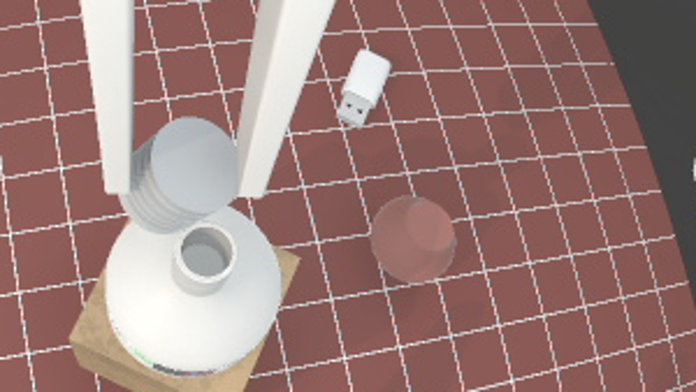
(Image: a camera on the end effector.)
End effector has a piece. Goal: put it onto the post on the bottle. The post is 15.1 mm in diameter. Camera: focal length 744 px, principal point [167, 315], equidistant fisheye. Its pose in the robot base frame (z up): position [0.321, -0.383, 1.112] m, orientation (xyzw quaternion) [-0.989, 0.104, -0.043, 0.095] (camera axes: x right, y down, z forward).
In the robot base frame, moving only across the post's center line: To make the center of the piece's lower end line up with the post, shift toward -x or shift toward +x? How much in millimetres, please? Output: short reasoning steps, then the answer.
Move to the right ≈ 14.3 mm, along [0.89, -0.46, 0.00]
Move away from the viewer ≈ -8.4 mm, along [0.46, 0.89, 0.00]
x: 14.3 × 0.89 + -8.4 × 0.46 = 8.9 mm
Final answer: +x, 8.9 mm
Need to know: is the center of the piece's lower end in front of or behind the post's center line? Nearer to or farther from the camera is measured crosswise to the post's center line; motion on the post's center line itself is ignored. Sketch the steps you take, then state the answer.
Bottom at [159, 190], post at [206, 251]
Gap along the axis ≈ 8.7 mm
Pushed straight on, it lands at [157, 203]
Its miss has a component of 33.5 px away from the viewer
Scale that way ≈ 3.97 px/mm
Offset = 33.5 / 3.97 = 8.4 mm
Final answer: behind
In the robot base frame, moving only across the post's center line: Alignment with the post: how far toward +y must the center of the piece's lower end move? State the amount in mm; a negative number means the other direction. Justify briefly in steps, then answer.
Move to the right ≈ 14.3 mm, along [0.89, -0.46, 0.00]
Move away from the viewer ≈ -8.4 mm, along [0.46, 0.89, 0.00]
y: 14.3 × -0.46 + -8.4 × 0.89 = -14.1 mm
Final answer: -14.1
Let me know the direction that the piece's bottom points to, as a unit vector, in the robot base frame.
[-0.33, 0.12, -0.94]
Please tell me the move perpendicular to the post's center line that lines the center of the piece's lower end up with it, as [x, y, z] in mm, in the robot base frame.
[8.8, -14.0, 0.0]
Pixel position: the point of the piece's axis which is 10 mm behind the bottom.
[178, 177]
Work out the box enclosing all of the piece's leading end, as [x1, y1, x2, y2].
[117, 147, 200, 234]
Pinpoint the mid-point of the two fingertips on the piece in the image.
[183, 172]
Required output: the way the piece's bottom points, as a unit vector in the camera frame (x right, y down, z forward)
[-0.41, 0.13, 0.90]
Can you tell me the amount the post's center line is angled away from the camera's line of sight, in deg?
18°
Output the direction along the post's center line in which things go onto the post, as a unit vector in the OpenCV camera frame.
[-0.07, 0.20, 0.98]
